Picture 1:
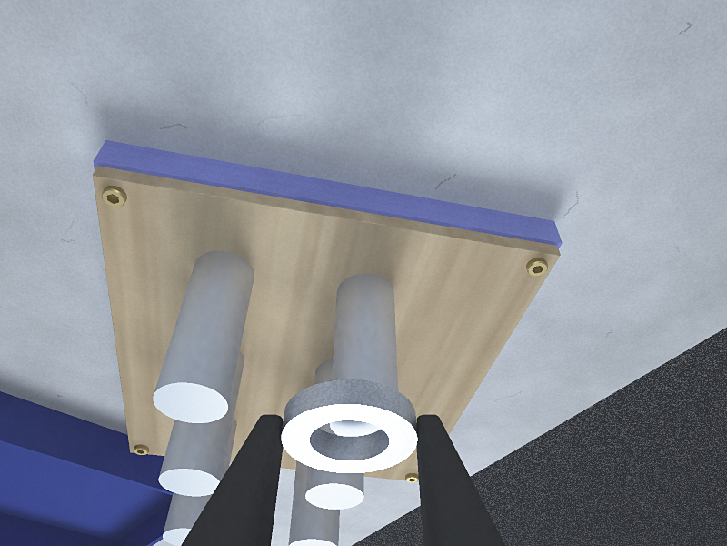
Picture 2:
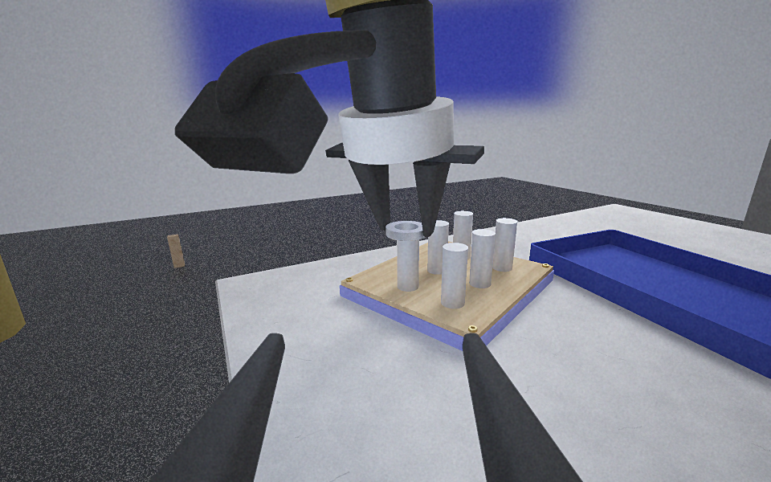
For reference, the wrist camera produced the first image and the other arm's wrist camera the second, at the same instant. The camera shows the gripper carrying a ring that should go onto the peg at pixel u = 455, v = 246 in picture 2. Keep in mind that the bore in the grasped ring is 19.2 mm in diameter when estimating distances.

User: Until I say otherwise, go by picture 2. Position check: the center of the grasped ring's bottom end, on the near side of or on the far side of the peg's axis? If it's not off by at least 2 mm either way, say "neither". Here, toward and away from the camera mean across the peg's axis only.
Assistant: Far side
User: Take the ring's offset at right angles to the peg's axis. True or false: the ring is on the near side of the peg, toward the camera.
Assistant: False
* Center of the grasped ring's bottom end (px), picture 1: [350, 416]
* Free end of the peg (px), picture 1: [190, 403]
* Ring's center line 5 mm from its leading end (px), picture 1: [349, 435]
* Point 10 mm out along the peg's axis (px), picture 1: [181, 439]
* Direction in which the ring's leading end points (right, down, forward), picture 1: [0.00, -0.70, 0.72]
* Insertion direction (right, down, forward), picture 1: [0.00, -0.70, 0.72]
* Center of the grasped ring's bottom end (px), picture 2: [406, 234]
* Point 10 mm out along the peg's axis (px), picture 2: [456, 234]
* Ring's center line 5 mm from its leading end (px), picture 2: [406, 228]
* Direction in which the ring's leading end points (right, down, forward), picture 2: [0.02, 0.94, 0.33]
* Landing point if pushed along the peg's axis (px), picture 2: [406, 239]
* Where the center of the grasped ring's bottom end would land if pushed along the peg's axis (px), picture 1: [350, 402]
